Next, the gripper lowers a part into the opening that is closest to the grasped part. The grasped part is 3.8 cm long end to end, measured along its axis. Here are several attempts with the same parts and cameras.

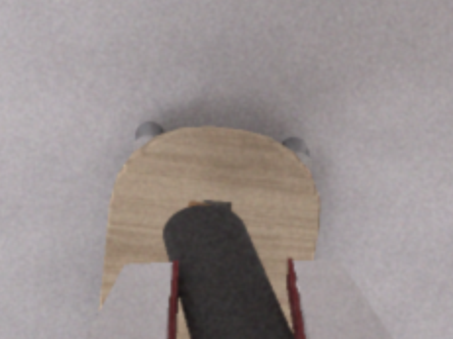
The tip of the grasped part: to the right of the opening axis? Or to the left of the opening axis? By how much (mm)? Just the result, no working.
Left, 3 mm
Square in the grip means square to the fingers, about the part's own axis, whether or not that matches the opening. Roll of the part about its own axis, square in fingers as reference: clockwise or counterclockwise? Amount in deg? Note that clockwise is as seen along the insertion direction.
Clockwise, 20°
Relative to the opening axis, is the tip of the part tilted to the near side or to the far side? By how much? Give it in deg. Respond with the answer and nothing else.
Near side, 1°
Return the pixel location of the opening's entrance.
(216, 213)
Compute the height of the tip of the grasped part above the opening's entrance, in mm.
7 mm

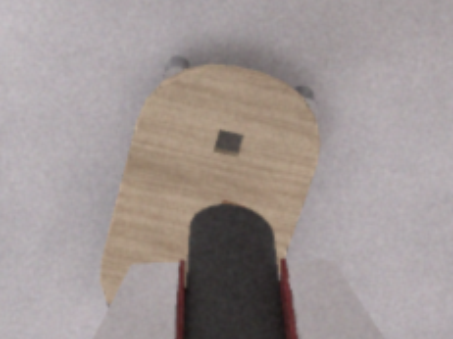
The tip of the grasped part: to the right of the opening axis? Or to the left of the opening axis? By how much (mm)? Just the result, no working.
0 mm
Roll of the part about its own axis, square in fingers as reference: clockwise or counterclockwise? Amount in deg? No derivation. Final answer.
Clockwise, 20°
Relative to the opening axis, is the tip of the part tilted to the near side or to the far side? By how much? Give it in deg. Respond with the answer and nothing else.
Far side, 1°
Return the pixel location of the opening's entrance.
(229, 143)
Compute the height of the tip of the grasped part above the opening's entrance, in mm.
27 mm

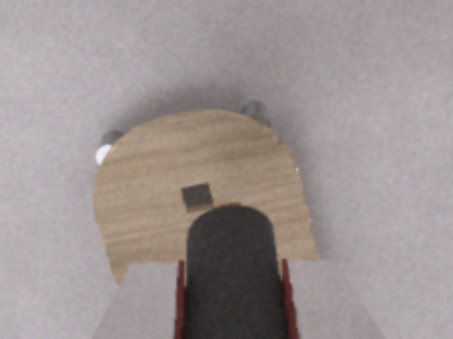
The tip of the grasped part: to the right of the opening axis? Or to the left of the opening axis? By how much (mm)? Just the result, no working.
Right, 5 mm
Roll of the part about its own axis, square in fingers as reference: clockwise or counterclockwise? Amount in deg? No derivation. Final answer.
Counterclockwise, 10°
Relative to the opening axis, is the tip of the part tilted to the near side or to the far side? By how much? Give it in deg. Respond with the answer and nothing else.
Near side, 1°
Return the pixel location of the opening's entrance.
(197, 198)
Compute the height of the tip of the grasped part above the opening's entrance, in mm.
8 mm

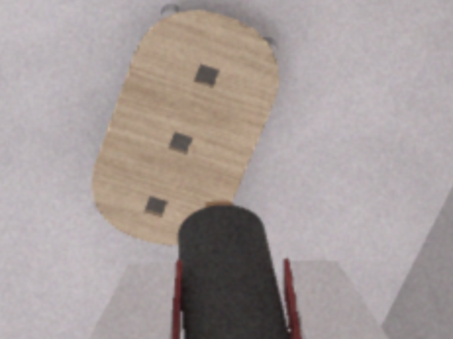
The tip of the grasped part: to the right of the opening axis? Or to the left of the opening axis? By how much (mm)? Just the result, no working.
Right, 2 mm
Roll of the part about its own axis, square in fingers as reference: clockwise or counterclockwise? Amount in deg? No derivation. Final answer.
0°
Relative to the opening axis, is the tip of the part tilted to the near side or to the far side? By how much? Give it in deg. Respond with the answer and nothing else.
Near side, 1°
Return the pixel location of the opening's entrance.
(206, 76)
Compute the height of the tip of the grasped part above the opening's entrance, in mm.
69 mm

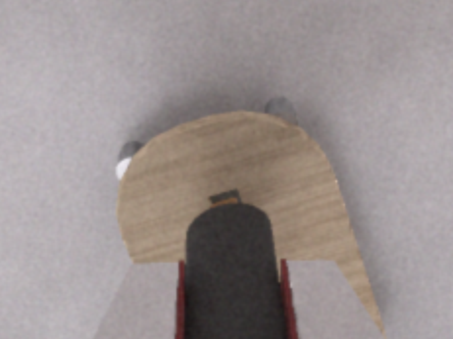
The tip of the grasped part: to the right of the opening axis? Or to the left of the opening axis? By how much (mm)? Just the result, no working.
0 mm
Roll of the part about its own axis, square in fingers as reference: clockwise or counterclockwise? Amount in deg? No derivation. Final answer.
Counterclockwise, 17°
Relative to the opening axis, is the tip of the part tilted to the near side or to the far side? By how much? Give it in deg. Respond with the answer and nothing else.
0°
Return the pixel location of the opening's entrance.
(227, 205)
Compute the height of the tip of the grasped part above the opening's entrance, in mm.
0 mm

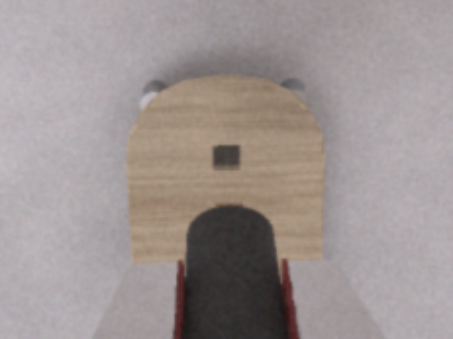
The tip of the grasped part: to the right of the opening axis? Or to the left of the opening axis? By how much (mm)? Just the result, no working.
0 mm
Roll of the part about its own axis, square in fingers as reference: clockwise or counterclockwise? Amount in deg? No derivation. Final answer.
0°
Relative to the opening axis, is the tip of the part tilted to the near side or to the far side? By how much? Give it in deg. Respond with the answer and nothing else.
0°
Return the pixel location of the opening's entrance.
(226, 157)
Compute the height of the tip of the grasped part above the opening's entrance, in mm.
17 mm

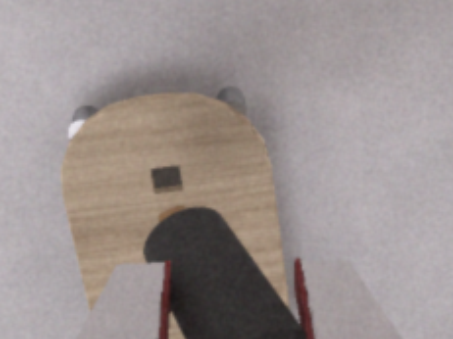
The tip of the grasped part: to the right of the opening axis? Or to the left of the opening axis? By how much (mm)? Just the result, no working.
Right, 1 mm
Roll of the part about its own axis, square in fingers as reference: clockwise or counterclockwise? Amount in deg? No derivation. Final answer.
Counterclockwise, 15°
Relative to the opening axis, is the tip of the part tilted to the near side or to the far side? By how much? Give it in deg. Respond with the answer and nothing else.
Far side, 4°
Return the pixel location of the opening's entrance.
(166, 179)
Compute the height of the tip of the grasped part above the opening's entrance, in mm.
10 mm

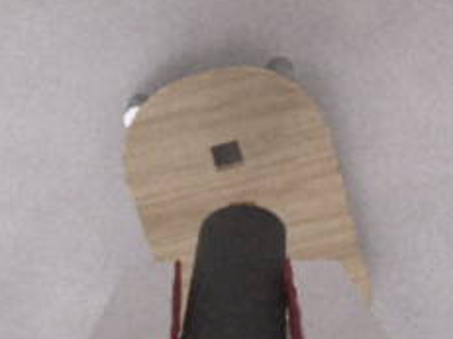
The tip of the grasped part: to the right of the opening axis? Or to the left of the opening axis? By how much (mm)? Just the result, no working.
Right, 2 mm
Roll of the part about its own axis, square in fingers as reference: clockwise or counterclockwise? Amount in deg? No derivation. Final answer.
Counterclockwise, 7°
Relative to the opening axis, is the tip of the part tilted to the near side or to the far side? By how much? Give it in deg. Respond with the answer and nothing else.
Near side, 1°
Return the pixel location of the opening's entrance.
(226, 156)
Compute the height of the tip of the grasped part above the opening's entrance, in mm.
10 mm
